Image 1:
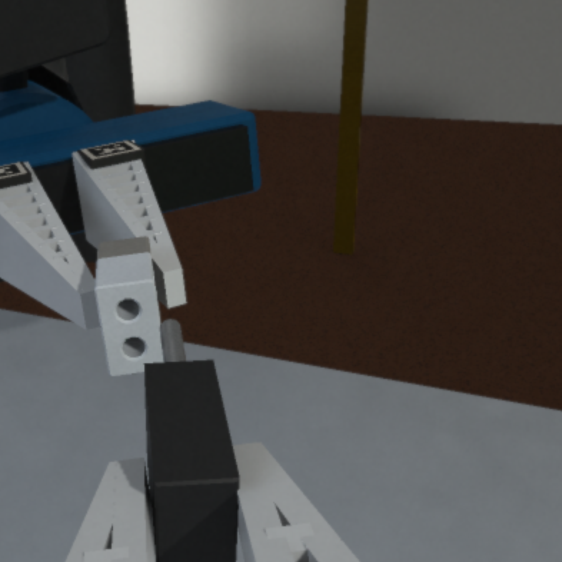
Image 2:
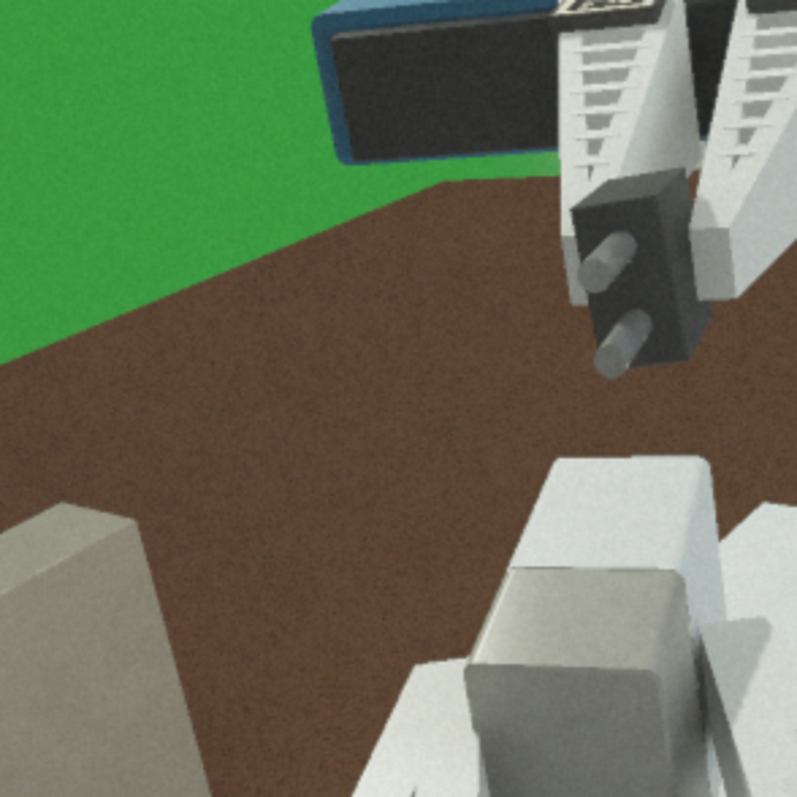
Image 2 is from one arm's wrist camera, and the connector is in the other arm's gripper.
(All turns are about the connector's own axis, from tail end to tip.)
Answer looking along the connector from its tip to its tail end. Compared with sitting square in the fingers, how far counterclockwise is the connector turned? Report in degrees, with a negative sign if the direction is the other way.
6

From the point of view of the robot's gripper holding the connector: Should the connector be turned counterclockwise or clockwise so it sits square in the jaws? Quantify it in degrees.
counterclockwise, 6°

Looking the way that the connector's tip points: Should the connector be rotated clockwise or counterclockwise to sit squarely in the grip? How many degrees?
counterclockwise, 6°
